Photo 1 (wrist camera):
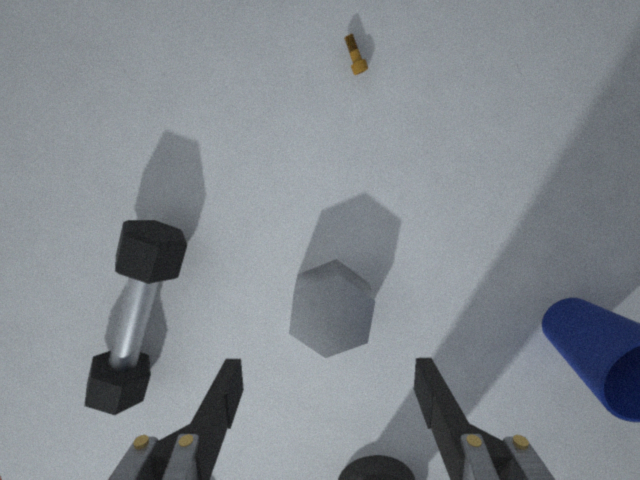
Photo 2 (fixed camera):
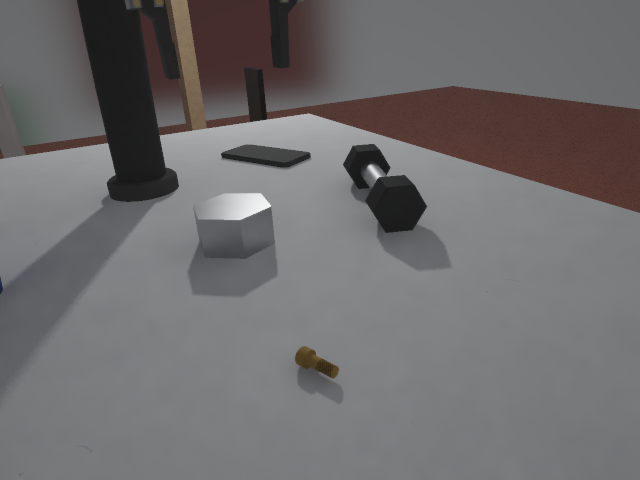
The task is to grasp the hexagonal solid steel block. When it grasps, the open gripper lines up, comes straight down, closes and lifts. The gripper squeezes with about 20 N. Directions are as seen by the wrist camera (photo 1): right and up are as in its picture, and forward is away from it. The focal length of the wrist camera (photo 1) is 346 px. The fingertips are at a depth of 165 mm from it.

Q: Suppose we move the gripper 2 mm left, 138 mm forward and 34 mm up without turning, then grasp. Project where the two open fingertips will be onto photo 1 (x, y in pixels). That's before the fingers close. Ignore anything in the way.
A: (275, 274) and (369, 273)

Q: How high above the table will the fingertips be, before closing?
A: 22 mm

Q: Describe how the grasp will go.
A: It slips out as the fingers close.

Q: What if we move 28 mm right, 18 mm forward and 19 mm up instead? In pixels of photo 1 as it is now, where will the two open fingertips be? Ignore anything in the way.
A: (303, 325) and (459, 324)

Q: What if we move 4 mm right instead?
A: (250, 374) and (422, 373)

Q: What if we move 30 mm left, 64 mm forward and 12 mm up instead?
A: (219, 319) and (342, 318)

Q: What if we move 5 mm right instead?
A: (253, 374) and (425, 373)

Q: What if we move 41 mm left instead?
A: (157, 374) and (328, 373)

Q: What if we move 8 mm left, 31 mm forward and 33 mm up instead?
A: (240, 294) and (384, 293)

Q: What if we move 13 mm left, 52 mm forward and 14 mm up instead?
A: (239, 319) and (370, 318)
